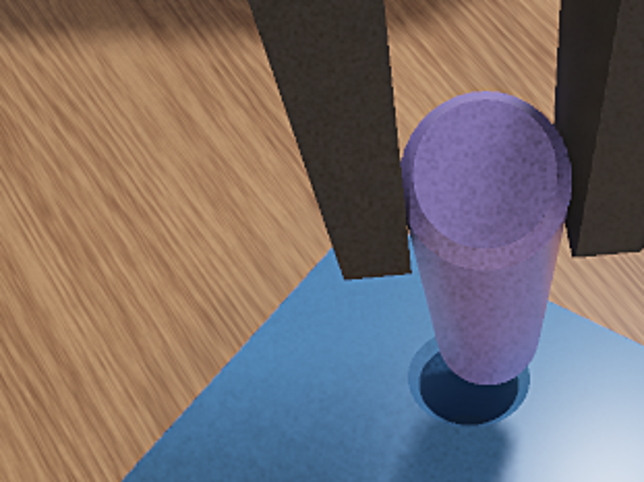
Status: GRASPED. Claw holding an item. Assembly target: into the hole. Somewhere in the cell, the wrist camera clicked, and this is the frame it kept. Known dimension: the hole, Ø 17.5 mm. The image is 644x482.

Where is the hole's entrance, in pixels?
x=469, y=376
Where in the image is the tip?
x=487, y=334
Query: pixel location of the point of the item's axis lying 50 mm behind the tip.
x=485, y=206
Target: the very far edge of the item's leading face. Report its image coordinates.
x=488, y=292
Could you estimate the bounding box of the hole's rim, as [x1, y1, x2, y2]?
[418, 337, 519, 418]
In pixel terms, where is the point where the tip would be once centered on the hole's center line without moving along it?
x=470, y=320
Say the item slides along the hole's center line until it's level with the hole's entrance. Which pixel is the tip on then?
x=485, y=390
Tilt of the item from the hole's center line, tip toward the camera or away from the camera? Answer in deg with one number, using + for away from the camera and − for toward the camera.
+27
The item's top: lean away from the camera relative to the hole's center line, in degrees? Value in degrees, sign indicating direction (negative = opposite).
-27
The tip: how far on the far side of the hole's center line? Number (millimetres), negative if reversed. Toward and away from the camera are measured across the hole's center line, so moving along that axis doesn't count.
-2.8
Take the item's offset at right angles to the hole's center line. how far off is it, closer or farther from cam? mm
closer, 2.8 mm
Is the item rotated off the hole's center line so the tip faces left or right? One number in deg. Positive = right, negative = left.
+1
